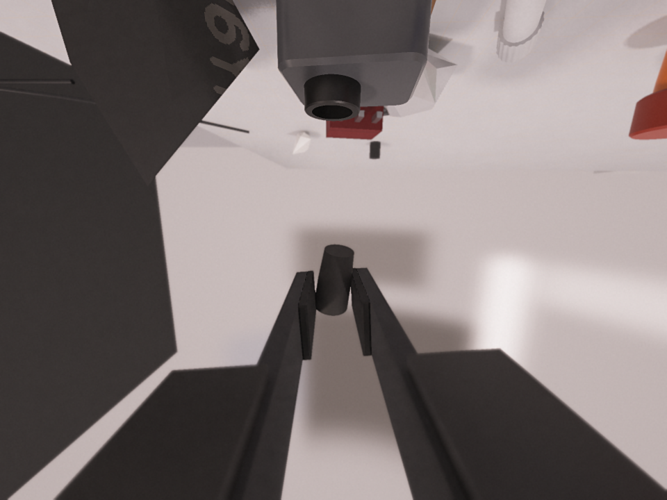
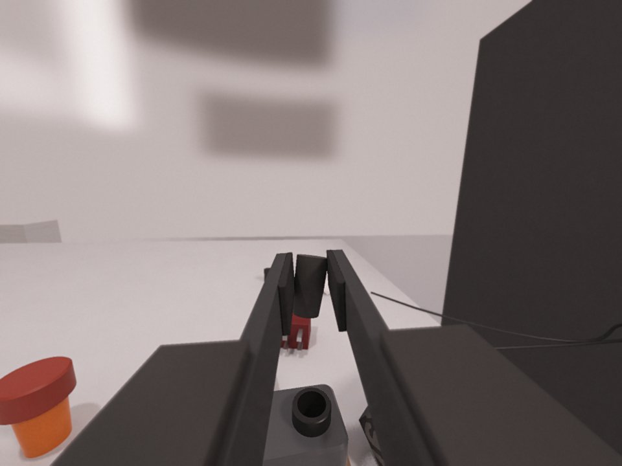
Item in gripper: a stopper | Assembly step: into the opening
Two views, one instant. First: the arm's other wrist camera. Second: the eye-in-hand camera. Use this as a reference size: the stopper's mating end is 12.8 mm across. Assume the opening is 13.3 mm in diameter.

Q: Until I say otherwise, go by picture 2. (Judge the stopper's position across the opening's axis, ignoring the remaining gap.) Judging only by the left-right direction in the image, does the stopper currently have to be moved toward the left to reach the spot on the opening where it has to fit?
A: No
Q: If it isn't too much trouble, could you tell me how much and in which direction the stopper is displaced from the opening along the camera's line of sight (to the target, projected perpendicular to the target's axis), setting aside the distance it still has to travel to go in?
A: 1.1 mm toward the camera
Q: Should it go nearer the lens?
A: No
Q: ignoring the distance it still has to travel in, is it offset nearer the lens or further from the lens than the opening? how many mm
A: nearer the lens, 1.1 mm
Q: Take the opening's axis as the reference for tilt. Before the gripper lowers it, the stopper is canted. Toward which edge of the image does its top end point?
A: Right
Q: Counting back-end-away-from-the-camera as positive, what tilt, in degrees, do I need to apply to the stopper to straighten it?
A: -13 degrees
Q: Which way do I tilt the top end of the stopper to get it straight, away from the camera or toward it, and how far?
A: Toward the camera, 13 degrees
